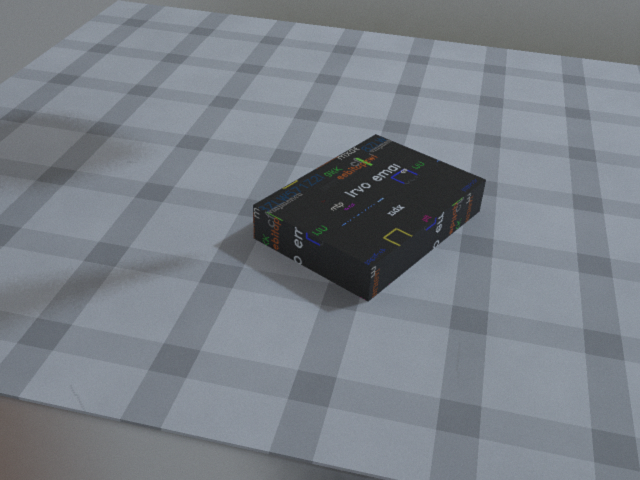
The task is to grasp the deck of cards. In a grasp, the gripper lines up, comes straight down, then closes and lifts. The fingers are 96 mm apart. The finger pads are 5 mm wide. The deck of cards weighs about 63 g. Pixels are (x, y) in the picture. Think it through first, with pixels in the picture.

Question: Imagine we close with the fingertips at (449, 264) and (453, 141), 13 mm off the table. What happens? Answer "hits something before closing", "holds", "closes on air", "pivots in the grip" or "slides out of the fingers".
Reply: Way in: clear.
The fingers overlap it by 4 mm from their tips.
They meet a corner or a slope.
That's too steep for friction to hold.
Answer: slides out of the fingers
